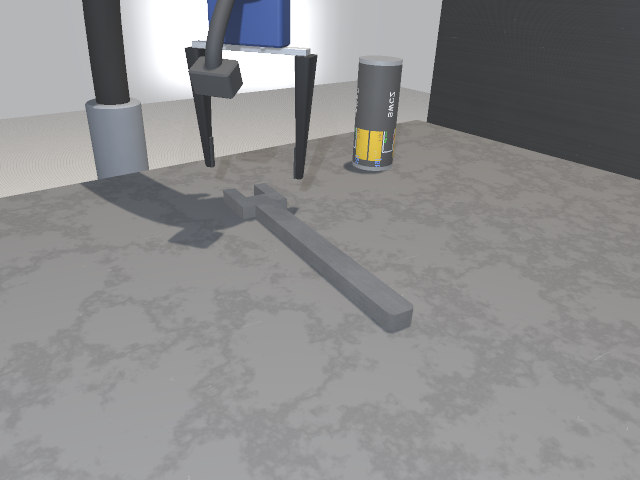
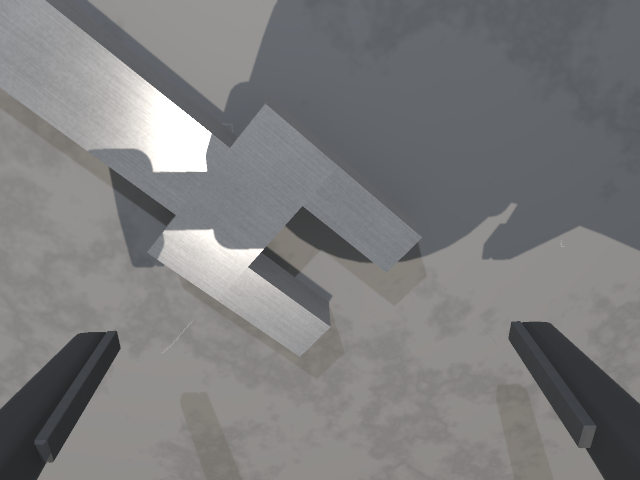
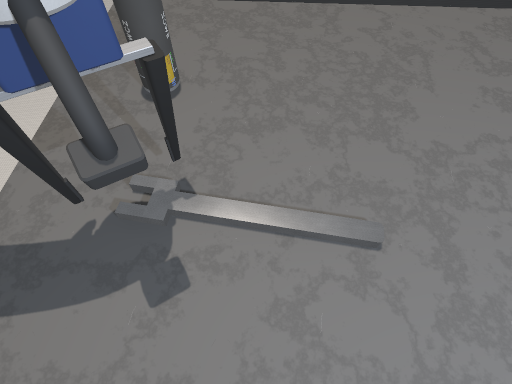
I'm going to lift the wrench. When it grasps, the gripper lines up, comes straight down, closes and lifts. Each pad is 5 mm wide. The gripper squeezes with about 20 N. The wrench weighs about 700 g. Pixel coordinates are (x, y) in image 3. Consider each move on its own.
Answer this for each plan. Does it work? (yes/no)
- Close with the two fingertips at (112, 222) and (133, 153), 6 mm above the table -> no
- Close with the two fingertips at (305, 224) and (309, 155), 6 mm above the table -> no
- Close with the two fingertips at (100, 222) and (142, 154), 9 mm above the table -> no
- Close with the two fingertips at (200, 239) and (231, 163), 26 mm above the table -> no
